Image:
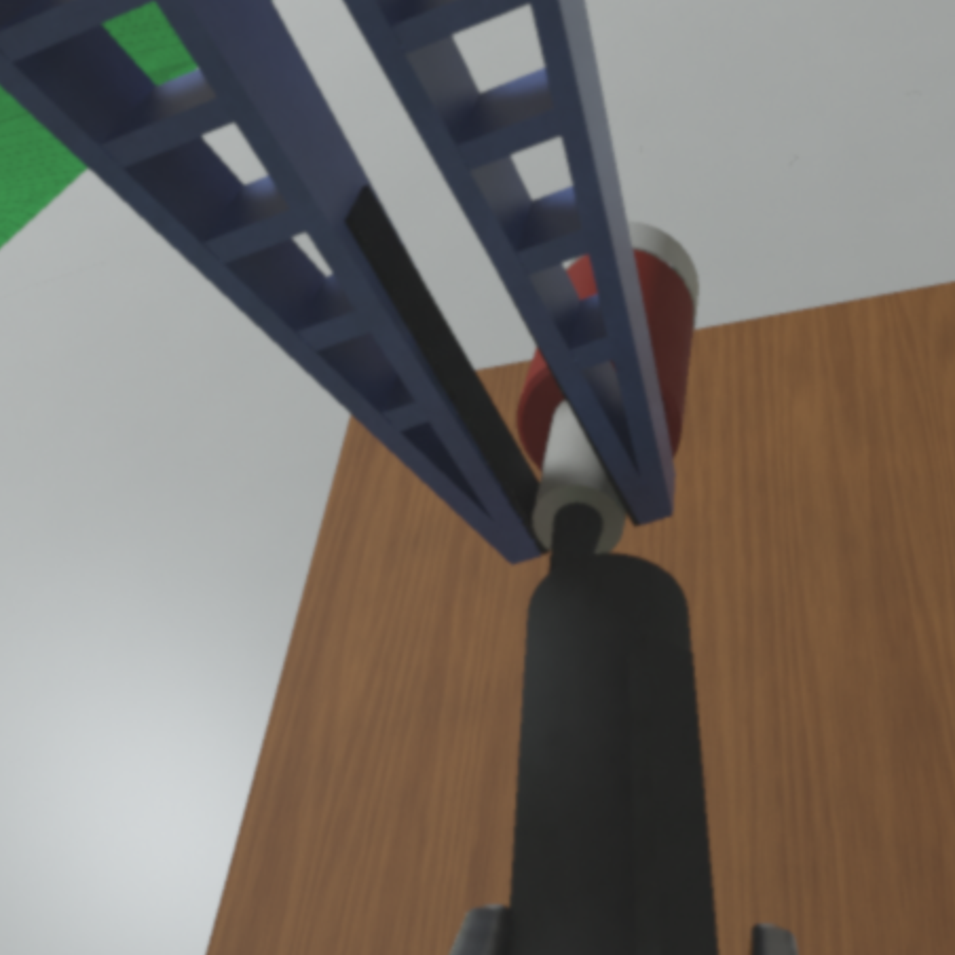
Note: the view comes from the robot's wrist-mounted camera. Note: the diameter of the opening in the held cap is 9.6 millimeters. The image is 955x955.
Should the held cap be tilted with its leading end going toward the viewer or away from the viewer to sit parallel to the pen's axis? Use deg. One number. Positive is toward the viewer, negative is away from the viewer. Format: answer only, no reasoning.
-1
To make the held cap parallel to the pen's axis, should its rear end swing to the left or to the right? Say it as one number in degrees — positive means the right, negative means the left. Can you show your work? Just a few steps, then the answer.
Leading end at (608, 613)
30 mm back along its center line: (612, 940)
If it were straight, that would be at (557, 926)
The difference has a component of 57.1 px to the right
At about 16.63 px/mm, that's 57.1 / 16.63 = 3.4 mm
Its rear end leans asin(3.4 / 30) = 7° that way, so its leading end points to the left
=> -7
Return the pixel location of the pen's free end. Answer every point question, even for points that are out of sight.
(562, 598)
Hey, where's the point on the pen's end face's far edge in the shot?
(560, 611)
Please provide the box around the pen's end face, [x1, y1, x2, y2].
[546, 585, 578, 612]
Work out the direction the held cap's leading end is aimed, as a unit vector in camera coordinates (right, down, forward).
[-0.07, -0.55, 0.84]
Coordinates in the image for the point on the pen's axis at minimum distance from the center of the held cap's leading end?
(561, 605)
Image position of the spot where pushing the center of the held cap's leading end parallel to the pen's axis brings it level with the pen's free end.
(609, 606)
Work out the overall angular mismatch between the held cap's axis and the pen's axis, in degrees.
7 degrees
